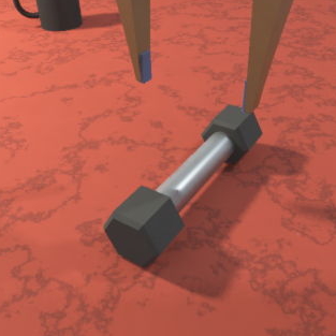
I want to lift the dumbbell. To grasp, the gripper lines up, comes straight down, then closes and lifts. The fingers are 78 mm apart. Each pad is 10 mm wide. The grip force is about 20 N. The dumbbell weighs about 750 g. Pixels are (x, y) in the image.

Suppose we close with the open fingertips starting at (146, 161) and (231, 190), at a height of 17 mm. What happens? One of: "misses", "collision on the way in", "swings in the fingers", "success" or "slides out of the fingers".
success
